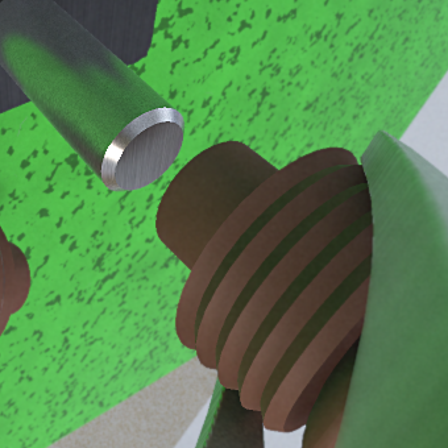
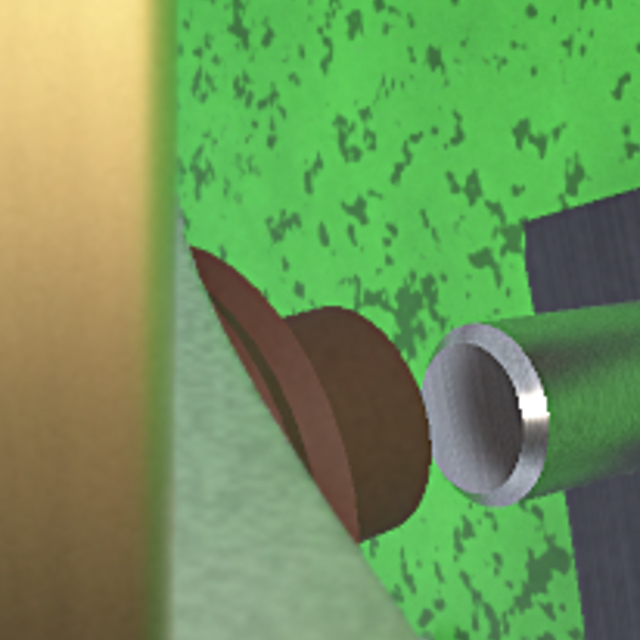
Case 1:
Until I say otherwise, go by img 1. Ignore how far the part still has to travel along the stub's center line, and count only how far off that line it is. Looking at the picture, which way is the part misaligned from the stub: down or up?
Up
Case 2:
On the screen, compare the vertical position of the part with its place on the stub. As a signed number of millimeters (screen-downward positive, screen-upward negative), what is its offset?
-2.5 mm
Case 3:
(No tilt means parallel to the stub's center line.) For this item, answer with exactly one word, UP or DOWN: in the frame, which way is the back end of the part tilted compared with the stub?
UP
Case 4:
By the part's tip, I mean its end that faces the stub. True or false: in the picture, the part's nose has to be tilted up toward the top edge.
True
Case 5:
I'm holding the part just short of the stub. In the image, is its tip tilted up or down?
Down
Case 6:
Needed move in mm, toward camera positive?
4.6 mm
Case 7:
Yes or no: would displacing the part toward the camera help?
Yes
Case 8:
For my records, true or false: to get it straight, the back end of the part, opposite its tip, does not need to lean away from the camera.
False
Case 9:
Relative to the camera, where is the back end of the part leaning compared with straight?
Toward the camera
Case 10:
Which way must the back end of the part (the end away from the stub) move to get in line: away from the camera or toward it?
Away from the camera
